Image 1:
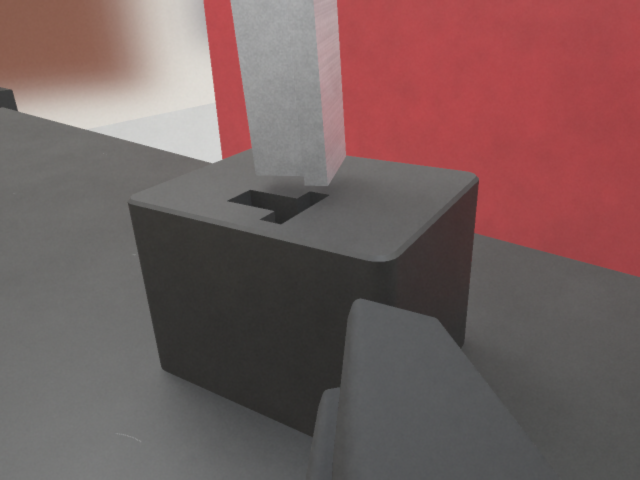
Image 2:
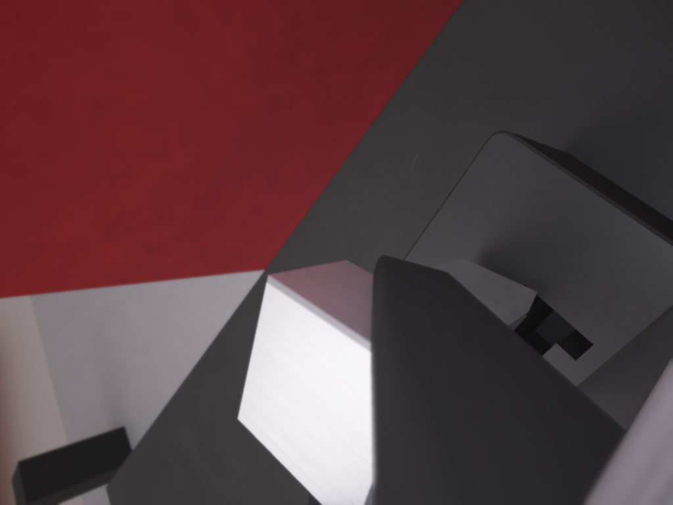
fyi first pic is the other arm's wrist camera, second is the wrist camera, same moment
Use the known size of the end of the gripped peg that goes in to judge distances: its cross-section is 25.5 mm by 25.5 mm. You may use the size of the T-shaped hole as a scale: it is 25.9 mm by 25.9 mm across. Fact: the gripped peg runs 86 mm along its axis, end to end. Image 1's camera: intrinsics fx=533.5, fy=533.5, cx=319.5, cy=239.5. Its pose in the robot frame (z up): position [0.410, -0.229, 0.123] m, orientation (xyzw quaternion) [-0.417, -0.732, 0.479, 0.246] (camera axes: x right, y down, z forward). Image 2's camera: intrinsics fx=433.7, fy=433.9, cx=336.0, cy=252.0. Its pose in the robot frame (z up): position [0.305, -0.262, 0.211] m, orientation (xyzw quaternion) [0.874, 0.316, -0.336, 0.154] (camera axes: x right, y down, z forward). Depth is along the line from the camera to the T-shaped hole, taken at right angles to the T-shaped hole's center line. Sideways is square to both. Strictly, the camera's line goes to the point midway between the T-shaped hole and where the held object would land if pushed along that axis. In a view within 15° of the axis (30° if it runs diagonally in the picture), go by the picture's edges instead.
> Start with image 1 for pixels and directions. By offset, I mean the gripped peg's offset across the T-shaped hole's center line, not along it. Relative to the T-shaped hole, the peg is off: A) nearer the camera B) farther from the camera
B
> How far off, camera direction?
13.3 mm too far from the camera.
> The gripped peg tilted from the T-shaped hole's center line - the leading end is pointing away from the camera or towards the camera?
away
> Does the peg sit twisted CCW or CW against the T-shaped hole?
It sits twisted 17° CCW.
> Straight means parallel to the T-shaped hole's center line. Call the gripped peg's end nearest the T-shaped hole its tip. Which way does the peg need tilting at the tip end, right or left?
Left
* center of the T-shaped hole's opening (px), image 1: (271, 201)
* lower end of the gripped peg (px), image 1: (299, 169)
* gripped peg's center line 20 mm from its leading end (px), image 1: (292, 107)
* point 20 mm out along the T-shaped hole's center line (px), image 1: (266, 136)
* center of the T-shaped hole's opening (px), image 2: (530, 340)
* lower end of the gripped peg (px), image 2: (484, 308)
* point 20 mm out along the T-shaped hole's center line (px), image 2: (505, 354)
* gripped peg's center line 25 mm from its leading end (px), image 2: (452, 325)
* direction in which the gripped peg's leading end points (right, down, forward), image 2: [0.64, -0.11, 0.76]
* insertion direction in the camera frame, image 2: [0.68, -0.06, 0.73]
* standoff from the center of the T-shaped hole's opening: 5.4 mm
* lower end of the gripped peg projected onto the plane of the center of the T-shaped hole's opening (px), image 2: (491, 306)
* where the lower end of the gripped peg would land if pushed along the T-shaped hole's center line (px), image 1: (299, 185)
